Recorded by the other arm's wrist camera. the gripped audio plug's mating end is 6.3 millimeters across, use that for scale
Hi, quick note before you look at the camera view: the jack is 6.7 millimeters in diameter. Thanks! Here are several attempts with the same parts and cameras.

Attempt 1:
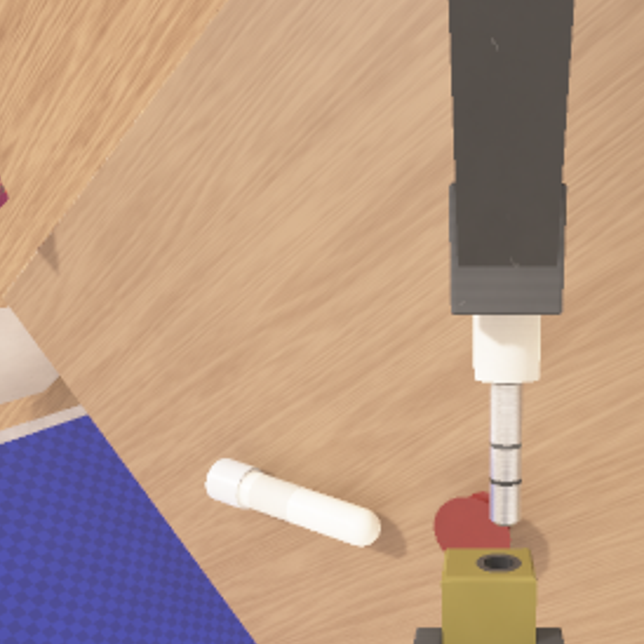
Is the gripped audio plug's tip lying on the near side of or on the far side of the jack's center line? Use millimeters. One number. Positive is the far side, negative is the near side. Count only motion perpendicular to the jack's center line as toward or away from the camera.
0.0
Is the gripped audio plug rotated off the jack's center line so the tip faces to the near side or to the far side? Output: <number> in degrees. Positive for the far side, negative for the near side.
0
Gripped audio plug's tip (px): (505, 522)
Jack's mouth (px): (498, 562)
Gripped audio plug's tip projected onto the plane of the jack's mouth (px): (505, 562)

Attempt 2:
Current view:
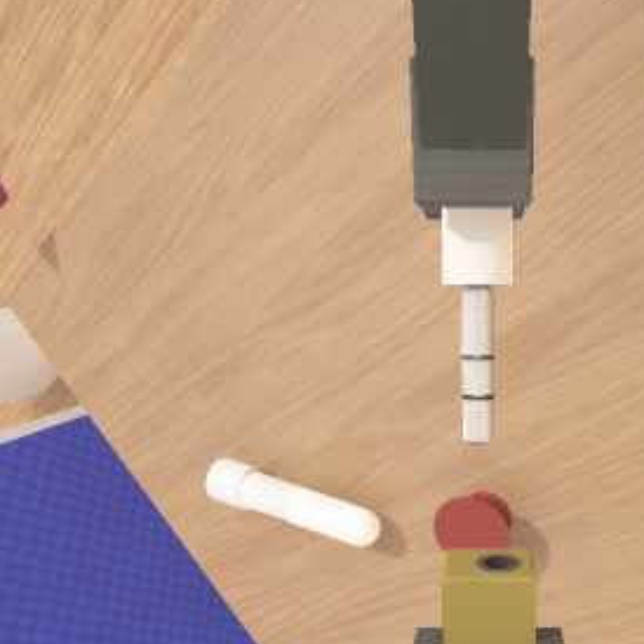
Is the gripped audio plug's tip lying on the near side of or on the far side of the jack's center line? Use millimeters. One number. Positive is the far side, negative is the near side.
0.1
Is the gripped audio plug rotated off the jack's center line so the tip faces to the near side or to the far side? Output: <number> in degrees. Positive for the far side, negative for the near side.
0
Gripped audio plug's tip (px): (478, 442)
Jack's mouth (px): (498, 562)
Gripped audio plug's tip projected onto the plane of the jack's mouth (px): (479, 562)

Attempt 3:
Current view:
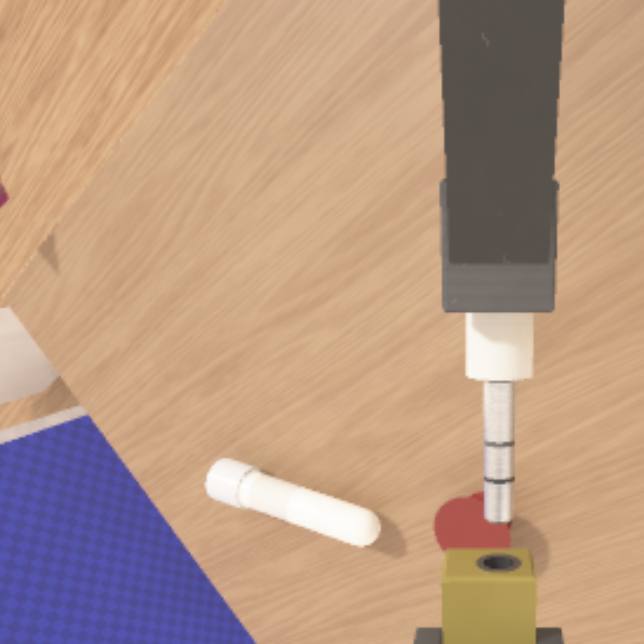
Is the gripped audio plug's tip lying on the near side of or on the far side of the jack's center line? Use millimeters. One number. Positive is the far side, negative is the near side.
0.0
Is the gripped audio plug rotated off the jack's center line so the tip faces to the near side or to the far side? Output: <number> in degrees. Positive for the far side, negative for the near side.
0
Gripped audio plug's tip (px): (498, 520)
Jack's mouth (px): (498, 562)
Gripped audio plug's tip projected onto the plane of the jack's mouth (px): (498, 562)

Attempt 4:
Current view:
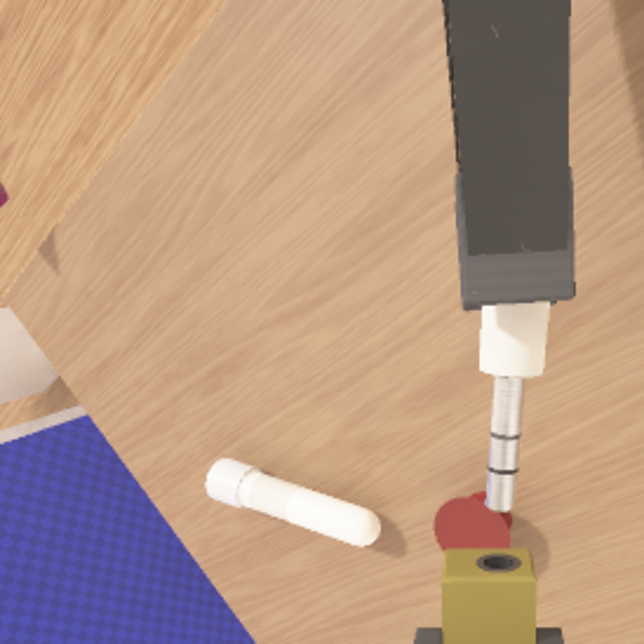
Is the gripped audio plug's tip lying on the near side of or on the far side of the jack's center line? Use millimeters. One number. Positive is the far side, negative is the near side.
5.0
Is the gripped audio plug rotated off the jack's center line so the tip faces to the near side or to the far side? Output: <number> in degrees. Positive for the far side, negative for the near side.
4
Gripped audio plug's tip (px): (499, 508)
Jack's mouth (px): (498, 562)
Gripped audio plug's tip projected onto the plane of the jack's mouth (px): (499, 553)

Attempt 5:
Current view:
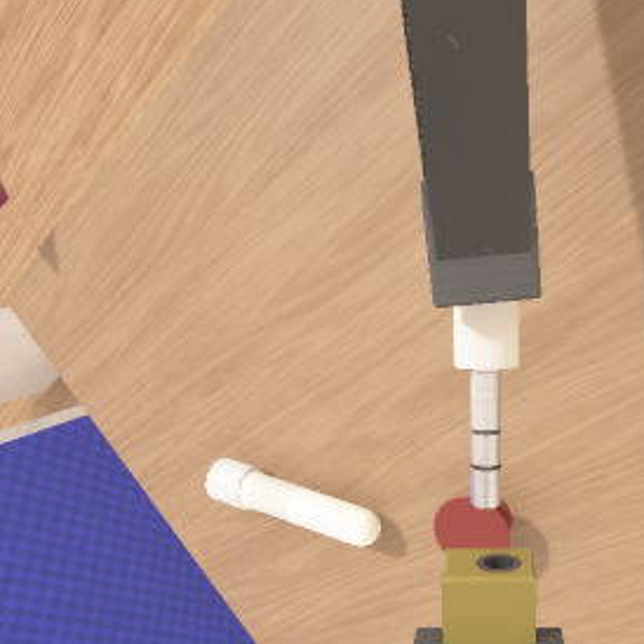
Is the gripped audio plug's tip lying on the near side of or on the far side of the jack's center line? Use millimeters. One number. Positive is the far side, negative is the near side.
4.8
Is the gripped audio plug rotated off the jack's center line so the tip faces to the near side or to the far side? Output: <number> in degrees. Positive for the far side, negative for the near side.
0
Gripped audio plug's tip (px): (486, 506)
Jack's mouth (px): (498, 562)
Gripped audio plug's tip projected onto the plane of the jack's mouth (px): (486, 553)

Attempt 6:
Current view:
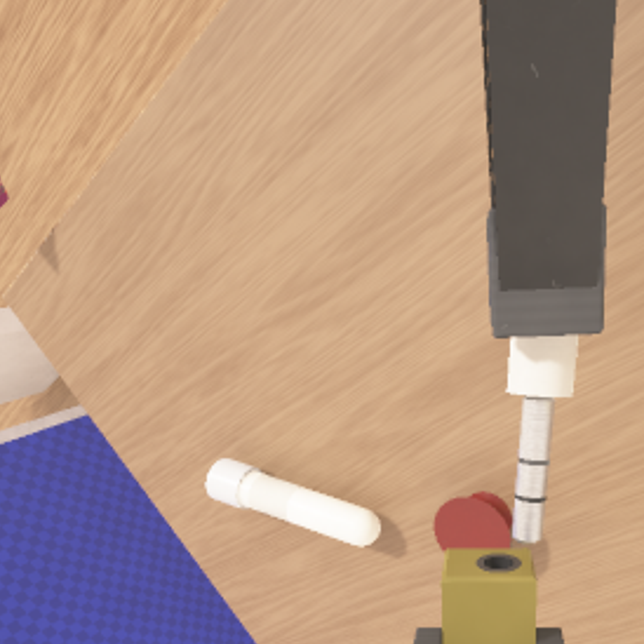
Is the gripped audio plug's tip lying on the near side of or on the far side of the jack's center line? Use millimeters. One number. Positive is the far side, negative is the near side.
-3.6
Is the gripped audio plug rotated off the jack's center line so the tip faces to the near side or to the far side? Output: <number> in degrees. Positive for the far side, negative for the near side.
-5
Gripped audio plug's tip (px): (526, 541)
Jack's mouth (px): (498, 562)
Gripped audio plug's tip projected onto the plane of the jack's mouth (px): (526, 570)
